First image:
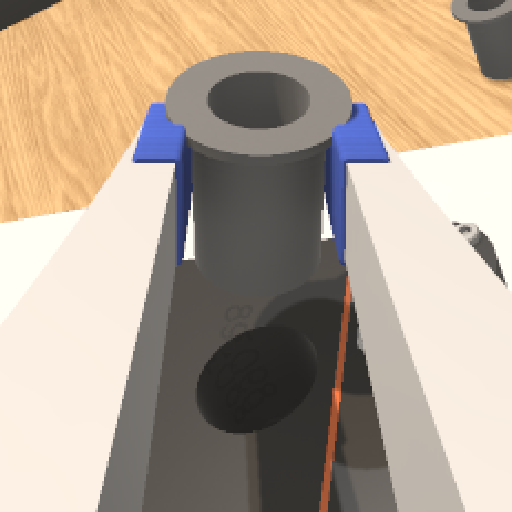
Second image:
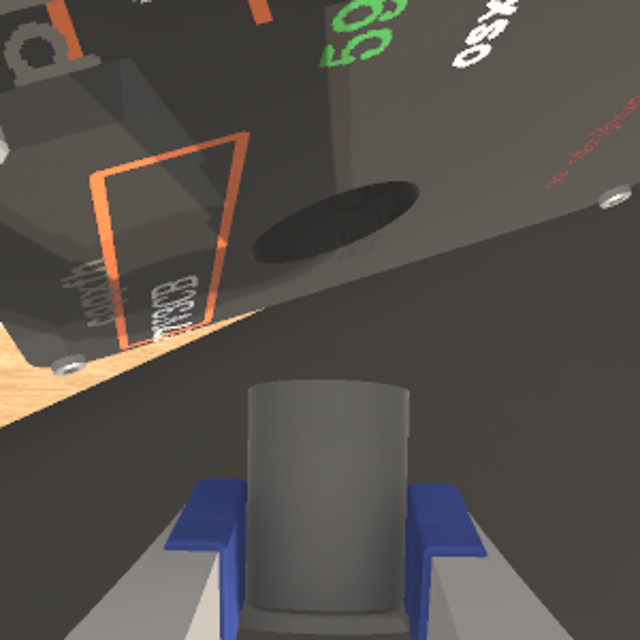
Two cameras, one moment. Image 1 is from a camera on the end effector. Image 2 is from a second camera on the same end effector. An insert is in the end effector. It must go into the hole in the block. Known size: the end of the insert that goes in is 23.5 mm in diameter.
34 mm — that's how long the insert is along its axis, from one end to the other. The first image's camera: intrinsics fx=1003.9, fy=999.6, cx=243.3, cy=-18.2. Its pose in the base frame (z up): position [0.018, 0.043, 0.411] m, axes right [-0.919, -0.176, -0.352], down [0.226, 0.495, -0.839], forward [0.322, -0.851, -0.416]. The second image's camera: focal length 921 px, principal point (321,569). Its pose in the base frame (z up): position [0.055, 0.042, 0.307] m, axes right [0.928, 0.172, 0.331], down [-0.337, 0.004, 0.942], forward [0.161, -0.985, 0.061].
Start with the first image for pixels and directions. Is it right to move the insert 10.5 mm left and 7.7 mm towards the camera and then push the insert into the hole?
Not yet. Tilt the insert's tail end 19° left and 8° away from the camera, pivoting on its leading end. Then make that move, and slide it straight in.
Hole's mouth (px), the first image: (256,376)
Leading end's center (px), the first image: (257,250)
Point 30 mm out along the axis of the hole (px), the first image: (195,259)
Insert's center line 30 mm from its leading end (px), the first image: (258,117)
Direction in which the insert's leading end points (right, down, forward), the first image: [0.00, 0.89, 0.46]
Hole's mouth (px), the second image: (334,225)
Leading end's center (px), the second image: (328,391)
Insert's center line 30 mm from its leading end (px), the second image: (324,595)
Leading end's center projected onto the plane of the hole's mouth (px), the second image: (284,265)
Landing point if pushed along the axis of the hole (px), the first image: (292,323)
